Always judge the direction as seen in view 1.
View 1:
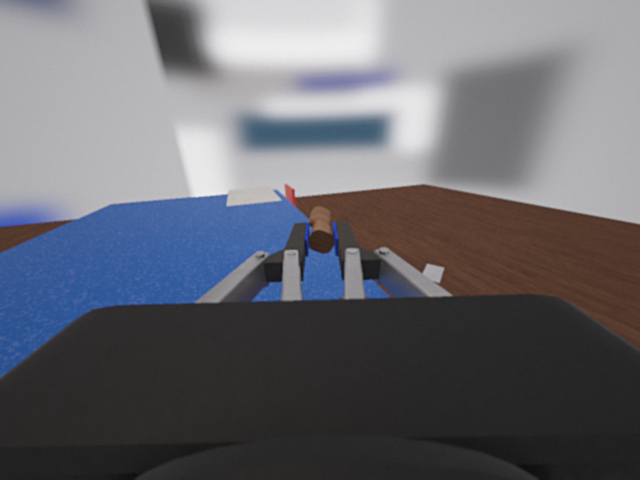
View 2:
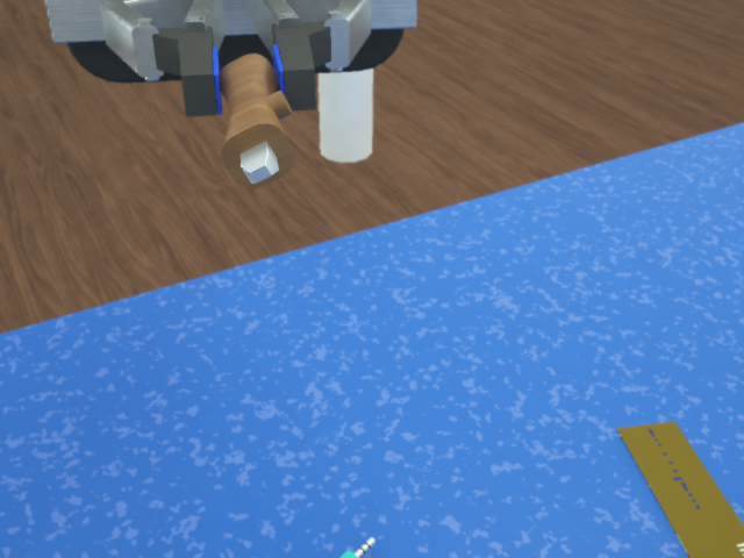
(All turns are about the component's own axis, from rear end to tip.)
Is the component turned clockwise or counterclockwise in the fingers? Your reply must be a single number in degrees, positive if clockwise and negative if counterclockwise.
+25.3
